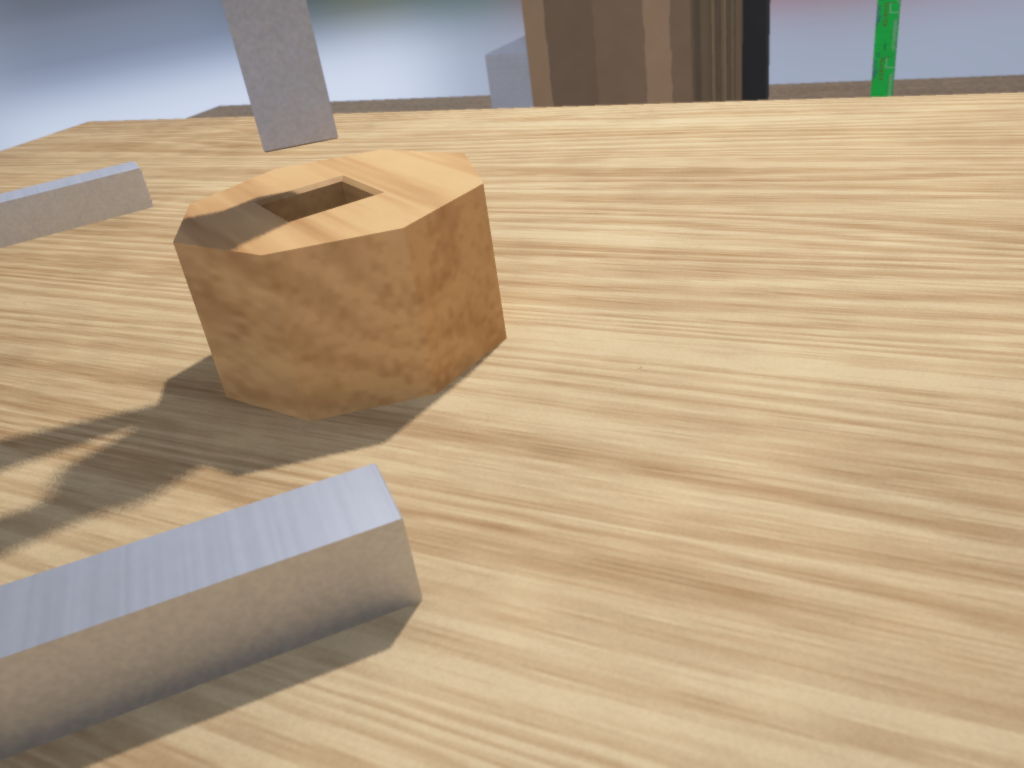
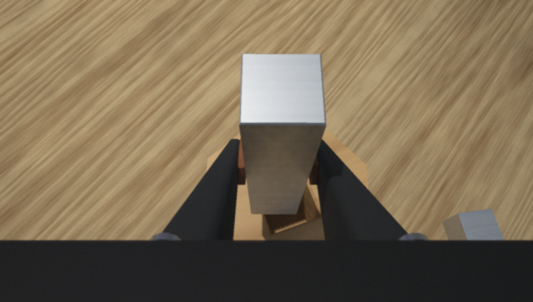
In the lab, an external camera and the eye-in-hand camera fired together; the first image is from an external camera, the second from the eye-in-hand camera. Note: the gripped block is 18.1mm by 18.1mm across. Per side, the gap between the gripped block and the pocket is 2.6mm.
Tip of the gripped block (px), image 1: (300, 138)
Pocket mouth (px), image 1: (317, 197)
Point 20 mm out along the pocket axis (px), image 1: (297, 117)
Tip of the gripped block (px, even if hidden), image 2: (273, 192)
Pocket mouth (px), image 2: (286, 200)
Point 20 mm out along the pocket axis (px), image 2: (289, 186)
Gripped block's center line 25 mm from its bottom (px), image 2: (275, 171)
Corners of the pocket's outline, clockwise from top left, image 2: (253, 185), (301, 169), (321, 215), (271, 234)
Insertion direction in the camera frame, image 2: [-0.01, 0.40, 0.92]
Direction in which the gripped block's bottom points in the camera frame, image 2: [-0.01, 0.40, 0.92]
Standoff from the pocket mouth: 13.7 mm
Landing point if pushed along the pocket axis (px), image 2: (272, 201)
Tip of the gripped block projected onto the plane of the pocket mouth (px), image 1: (314, 190)
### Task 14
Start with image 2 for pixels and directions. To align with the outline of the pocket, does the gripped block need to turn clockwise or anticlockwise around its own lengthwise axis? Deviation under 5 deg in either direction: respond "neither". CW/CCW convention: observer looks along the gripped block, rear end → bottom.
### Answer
Anticlockwise
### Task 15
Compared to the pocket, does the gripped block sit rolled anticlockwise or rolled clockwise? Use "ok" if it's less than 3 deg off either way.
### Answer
Clockwise
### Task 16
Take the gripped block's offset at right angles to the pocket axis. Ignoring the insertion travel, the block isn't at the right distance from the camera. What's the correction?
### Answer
Move it farther from the camera.
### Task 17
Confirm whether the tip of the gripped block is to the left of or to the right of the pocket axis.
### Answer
Left
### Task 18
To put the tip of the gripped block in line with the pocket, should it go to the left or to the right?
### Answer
Right
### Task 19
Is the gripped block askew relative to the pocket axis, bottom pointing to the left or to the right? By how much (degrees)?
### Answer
0 deg
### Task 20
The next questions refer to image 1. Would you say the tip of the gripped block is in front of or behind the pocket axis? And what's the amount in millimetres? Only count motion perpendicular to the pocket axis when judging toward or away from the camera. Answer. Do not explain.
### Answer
6.3 mm behind
